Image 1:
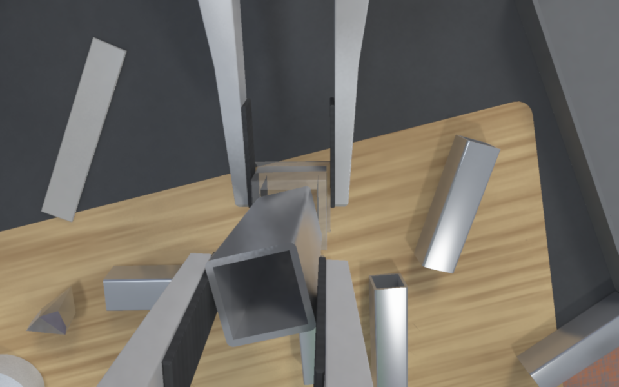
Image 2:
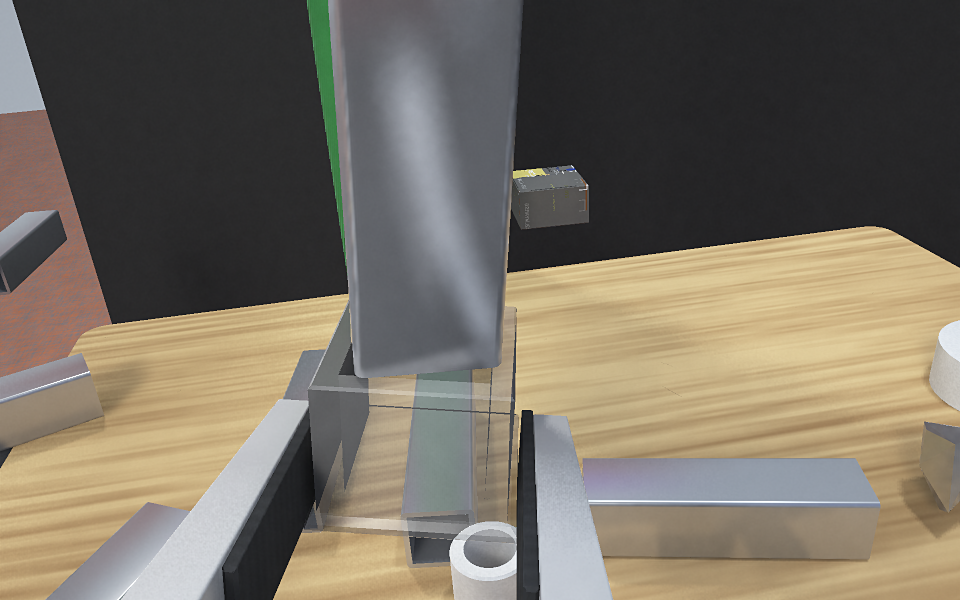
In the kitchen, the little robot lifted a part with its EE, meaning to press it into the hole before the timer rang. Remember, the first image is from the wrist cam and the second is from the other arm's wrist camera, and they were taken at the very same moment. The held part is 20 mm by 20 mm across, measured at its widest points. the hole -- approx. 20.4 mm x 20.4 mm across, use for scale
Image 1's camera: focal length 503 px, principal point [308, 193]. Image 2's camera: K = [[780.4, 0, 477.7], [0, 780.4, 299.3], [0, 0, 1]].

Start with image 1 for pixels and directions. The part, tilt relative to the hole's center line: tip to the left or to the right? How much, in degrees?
Right, 2 degrees

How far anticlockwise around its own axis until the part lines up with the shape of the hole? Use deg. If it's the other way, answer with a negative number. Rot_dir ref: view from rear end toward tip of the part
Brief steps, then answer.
Across its tip, its midline runs from [262, 224] to [316, 212]
Matched to the hole, that would run from [261, 218] to [317, 218]
So it's rolled about 13° anticlockwise
Answer: -13

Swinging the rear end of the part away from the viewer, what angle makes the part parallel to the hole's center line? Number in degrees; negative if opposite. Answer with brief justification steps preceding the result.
If it were straight, the part would be seen about 20° from end-on
It's seen about 13° from end-on
Its rear end leans 20 - 13 = 7° toward the viewer, so its tip points away from the viewer
Answer: 7

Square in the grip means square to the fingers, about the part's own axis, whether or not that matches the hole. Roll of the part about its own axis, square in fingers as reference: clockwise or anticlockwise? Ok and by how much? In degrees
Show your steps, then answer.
Across its tip, its midline runs from [262, 224] to [316, 212]
Square in the fingers, that would run from [261, 216] to [317, 219]
So it's rolled about 16° anticlockwise
Answer: Anticlockwise, 16 degrees
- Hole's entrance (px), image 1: [289, 216]
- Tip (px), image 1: [289, 218]
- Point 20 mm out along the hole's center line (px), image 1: [284, 236]
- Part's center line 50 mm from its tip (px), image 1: [274, 259]
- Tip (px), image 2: [422, 329]
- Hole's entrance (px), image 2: [423, 342]
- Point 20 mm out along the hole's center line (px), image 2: [423, 211]
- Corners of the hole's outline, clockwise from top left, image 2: [366, 306], [495, 314], [490, 383], [338, 374]
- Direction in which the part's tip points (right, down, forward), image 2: [-0.03, 0.83, 0.55]
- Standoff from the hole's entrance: 2.0 mm
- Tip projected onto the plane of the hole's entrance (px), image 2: [421, 342]
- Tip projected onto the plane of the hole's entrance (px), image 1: [289, 216]

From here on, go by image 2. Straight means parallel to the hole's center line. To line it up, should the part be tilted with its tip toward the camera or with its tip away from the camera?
Tilt it 7° with its tip toward the camera.

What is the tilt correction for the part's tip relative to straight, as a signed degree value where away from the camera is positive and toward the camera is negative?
-7°
